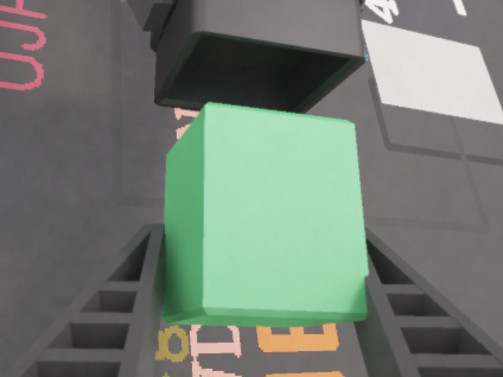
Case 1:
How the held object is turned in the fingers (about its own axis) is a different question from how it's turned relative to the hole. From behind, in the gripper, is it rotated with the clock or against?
with
